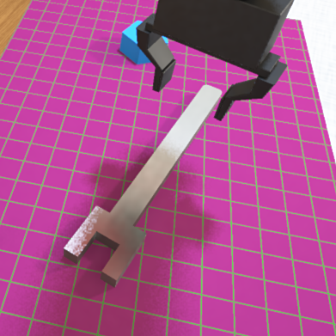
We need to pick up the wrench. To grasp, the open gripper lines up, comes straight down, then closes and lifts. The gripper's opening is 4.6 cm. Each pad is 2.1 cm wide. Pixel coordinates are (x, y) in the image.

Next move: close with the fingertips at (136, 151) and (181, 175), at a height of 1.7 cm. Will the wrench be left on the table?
Yes
